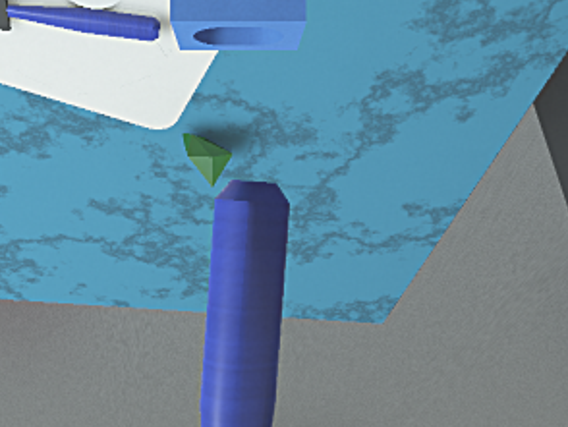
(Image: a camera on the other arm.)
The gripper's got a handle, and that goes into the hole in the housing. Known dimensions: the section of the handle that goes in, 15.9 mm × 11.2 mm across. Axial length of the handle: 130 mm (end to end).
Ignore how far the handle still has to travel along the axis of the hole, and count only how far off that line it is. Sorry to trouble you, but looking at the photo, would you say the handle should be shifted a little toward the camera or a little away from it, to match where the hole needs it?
toward

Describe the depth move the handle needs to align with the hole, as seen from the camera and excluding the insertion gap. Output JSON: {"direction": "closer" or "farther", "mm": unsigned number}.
{"direction": "closer", "mm": 2.4}

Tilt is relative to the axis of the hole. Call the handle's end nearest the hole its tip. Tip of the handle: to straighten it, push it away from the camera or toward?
Away

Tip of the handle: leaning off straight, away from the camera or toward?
Toward

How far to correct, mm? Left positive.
3.1 mm

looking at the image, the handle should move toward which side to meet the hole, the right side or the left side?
the left side

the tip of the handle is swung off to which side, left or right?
right

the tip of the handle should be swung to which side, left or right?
left
